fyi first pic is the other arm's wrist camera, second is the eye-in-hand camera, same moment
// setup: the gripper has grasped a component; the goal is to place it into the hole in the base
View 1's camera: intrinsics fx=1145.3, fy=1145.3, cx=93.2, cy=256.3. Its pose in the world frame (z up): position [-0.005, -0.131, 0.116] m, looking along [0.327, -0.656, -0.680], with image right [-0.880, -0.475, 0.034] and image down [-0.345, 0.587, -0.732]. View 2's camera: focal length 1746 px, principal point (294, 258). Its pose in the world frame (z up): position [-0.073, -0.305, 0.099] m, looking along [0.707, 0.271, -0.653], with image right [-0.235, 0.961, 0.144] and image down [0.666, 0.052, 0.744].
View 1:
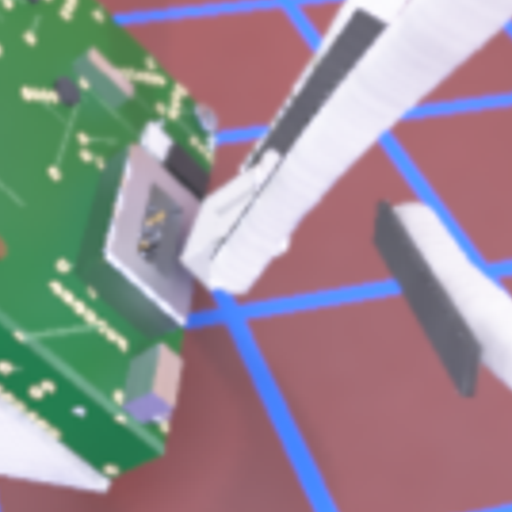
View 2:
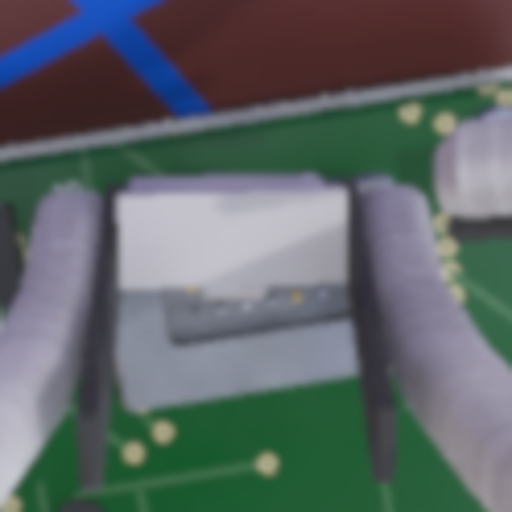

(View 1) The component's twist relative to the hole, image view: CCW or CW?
CW
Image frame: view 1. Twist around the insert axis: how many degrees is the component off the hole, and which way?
8°, clockwise
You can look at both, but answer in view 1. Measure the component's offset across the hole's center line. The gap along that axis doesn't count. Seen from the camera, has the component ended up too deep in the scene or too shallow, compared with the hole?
Too deep
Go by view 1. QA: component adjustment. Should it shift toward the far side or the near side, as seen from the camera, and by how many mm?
Near side, 5.8 mm
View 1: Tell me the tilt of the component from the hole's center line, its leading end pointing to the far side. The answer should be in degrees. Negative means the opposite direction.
3
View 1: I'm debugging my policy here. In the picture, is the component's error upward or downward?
Downward
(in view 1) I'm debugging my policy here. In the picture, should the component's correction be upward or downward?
Upward
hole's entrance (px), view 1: (160, 229)
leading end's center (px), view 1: (207, 244)
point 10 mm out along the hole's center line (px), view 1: (206, 201)
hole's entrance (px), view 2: (257, 293)
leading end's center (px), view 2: (224, 215)
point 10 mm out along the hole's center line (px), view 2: (261, 305)
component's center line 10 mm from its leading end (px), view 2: (230, 230)
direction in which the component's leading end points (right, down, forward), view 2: [-0.09, -0.16, 0.98]
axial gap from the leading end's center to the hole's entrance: 2.9 mm
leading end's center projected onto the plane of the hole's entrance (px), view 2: (224, 213)
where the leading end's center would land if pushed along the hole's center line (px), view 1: (194, 251)
